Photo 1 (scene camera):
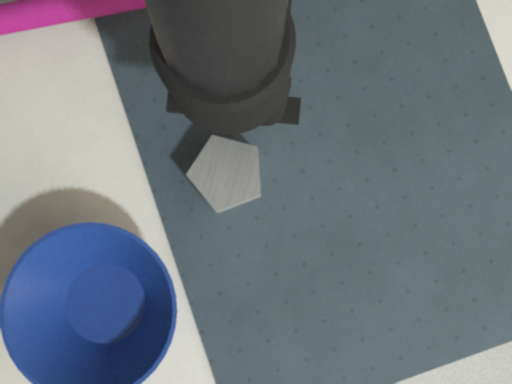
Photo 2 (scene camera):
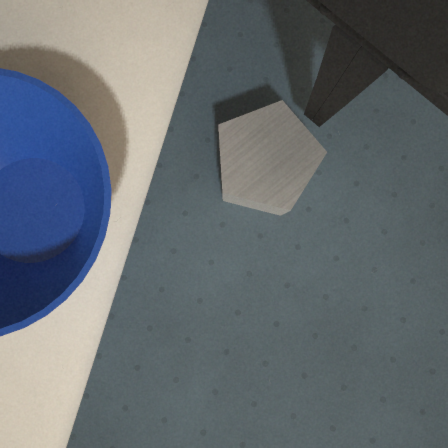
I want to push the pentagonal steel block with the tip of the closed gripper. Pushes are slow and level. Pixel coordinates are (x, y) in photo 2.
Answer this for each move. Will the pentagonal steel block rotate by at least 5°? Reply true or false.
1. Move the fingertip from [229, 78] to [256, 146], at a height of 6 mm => false
